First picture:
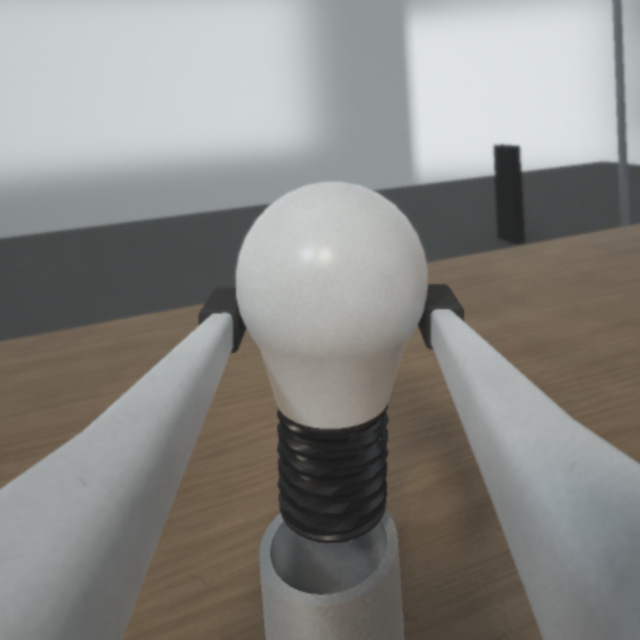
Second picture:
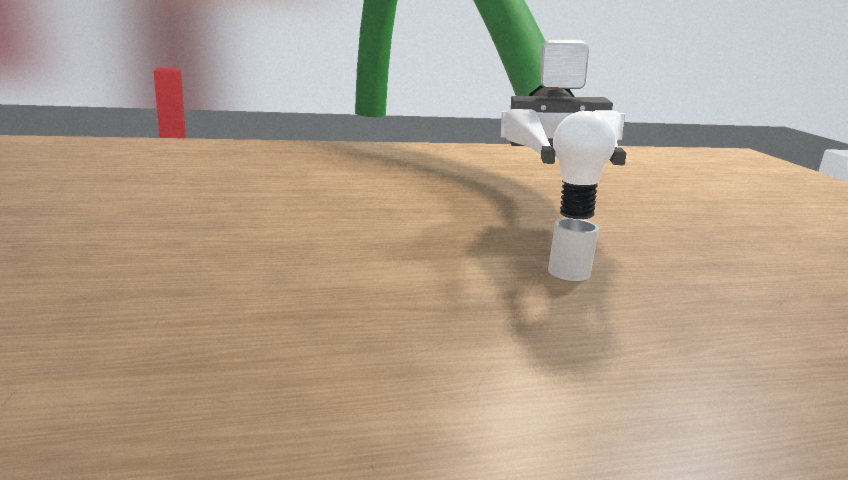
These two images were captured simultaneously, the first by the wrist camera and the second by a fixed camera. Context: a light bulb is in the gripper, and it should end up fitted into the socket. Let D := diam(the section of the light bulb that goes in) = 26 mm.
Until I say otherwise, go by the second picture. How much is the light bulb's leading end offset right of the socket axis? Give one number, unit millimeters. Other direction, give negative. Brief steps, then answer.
Bottom at (576, 214), socket at (577, 225)
Gap along the axis ≈ 8.8 mm
Pushed straight in, it lands at (575, 225)
Its miss has a component of 2.0 px left
Scale that way ≈ 1.37 px/mm
Offset = 2.0 / 1.37 = 1.5 mm
So: -1.5
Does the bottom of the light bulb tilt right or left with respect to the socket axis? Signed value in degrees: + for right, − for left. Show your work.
Bottom at (576, 214)
50 mm back along its center line: (583, 147)
If it were straight, that would be at (588, 147)
The difference has a component of 4.6 px left
At about 1.44 px/mm, that's 4.6 / 1.44 = 3.2 mm
Its back end leans asin(3.2 / 50) = 4° that way, so its bottom points right
So: 4
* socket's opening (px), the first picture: (328, 541)
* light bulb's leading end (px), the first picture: (333, 502)
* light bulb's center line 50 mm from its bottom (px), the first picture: (332, 292)
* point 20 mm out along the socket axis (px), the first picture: (322, 459)
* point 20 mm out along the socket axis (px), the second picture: (581, 199)
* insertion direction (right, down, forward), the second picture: [-0.07, 0.93, 0.37]
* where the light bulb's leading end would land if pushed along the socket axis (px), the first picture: (335, 538)
